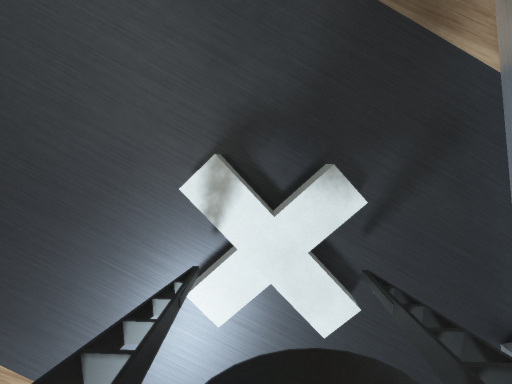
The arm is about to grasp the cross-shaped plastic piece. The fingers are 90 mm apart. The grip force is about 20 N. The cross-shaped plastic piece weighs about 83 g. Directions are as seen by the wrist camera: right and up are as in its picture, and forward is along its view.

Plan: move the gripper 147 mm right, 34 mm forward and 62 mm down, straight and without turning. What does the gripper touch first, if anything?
The cross-shaped plastic piece
